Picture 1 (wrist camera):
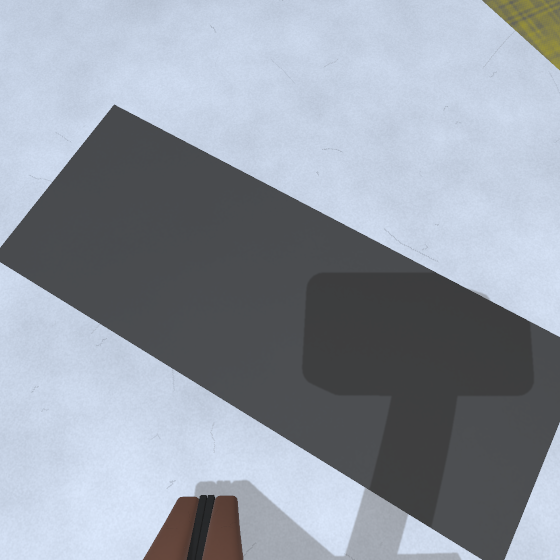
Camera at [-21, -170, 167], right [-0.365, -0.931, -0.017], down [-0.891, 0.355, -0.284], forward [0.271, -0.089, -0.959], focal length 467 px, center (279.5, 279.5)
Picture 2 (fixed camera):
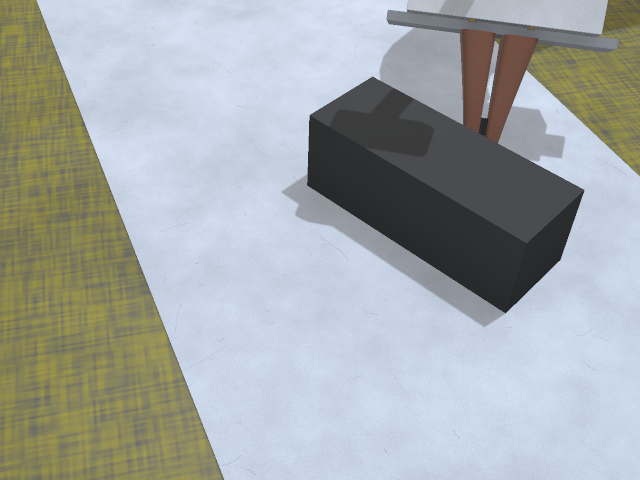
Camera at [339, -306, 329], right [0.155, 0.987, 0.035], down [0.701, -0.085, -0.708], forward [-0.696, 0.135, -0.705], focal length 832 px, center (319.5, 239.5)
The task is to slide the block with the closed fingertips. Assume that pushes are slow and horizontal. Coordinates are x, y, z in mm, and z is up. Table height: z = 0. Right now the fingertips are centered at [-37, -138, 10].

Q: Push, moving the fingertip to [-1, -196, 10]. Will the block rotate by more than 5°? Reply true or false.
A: true
